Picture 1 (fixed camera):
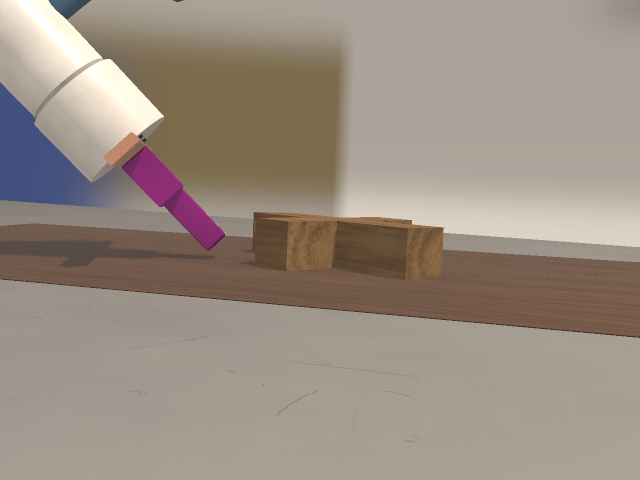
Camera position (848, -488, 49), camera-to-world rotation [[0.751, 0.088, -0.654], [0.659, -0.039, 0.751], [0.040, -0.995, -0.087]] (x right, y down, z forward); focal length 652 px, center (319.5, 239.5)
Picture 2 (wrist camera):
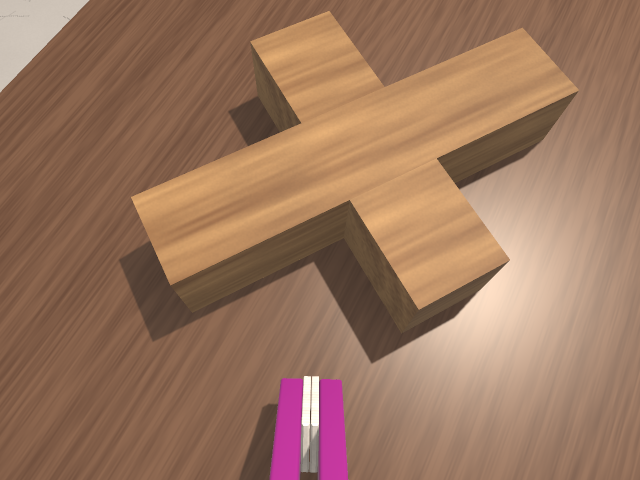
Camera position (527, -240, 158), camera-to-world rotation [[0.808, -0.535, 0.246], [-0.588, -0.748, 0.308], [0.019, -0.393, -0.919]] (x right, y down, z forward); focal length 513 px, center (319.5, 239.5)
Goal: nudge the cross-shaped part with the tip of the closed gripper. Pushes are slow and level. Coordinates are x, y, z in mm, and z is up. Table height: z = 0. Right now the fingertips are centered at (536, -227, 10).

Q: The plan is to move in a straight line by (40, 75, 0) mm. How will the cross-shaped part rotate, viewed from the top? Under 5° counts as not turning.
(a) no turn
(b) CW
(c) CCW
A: b
